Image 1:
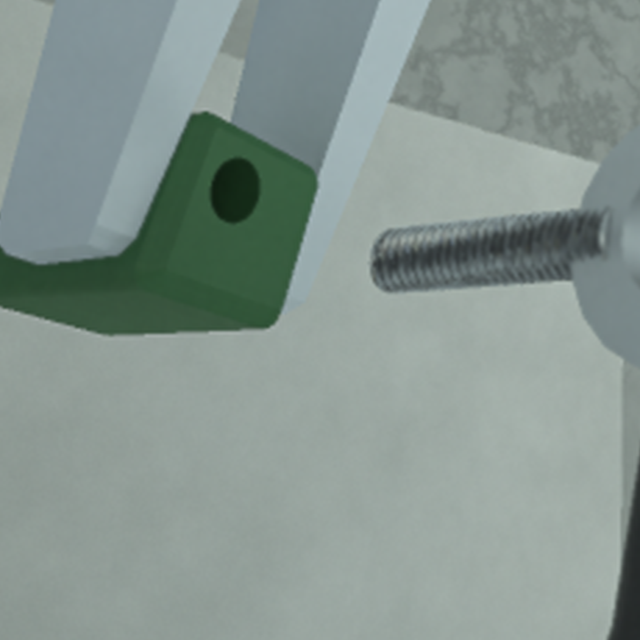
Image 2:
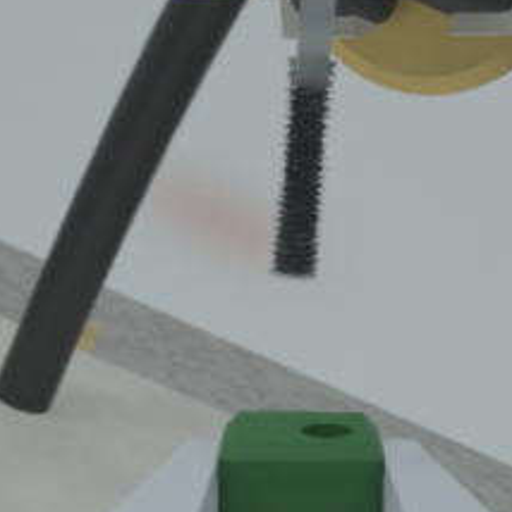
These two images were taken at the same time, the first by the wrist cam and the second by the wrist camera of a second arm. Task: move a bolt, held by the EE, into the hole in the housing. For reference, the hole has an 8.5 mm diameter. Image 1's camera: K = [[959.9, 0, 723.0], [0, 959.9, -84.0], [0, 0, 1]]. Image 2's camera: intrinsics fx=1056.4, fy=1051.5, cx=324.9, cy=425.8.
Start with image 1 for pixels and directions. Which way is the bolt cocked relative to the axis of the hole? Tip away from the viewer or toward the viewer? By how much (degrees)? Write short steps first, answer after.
Tip at (390, 260)
30 mm back along its center line: (598, 241)
If it were straight, that would be at (609, 246)
The difference has a component of 10.0 px toward the viewer
At about 3.87 px/mm, that's 10.0 / 3.87 = 2.6 mm
Its tail end leans asin(2.6 / 30) = 5° that way, so its tip points away from the viewer
So: 5° away
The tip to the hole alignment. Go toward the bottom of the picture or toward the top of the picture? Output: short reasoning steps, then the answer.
Tip at (390, 260), hole at (236, 190)
Gap along the axis ≈ 23.0 mm
Pushed straight in, it lands at (242, 270)
Its miss has a component of 81.2 px toward the bottom of the picture
Scale that way ≈ 7.94 px/mm
Offset = 81.2 / 7.94 = 10.2 mm
So: up
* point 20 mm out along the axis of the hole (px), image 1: (361, 178)
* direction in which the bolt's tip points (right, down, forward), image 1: [-0.91, 0.20, 0.36]
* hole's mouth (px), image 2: (326, 430)
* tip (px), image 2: (293, 276)
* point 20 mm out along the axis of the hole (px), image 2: (328, 303)
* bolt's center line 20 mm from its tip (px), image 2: (304, 146)
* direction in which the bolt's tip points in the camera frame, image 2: [-0.10, 0.96, 0.25]
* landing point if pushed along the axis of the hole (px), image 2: (293, 415)
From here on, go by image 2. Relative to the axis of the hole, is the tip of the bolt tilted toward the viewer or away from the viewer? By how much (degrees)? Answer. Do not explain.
1° toward
